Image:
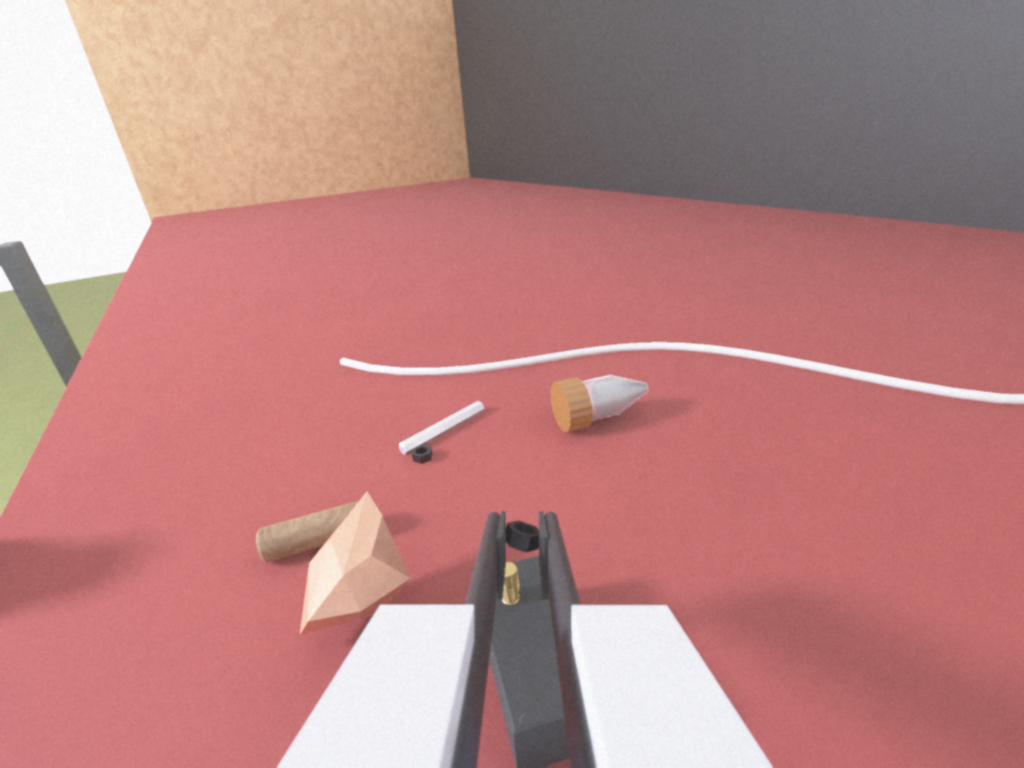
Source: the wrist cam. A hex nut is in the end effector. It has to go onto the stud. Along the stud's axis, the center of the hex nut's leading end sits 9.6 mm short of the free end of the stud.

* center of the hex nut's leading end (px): [520, 544]
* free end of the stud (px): [507, 569]
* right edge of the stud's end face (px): [517, 568]
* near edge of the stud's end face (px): [508, 576]
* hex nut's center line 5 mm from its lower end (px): [524, 528]
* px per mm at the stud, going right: 3.3
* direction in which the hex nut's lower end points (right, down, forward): [-0.25, 0.96, 0.12]
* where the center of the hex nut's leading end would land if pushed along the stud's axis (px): [522, 567]
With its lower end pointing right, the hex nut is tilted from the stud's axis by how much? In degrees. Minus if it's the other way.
-19.9
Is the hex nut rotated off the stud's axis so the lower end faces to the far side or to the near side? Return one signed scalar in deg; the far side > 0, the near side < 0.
-19.7
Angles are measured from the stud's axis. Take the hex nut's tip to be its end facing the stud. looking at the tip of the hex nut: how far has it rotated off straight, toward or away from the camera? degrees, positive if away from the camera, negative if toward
-19.7°
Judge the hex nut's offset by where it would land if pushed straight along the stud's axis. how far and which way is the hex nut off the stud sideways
4.5 mm right
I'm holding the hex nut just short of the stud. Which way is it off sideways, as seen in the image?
Right.
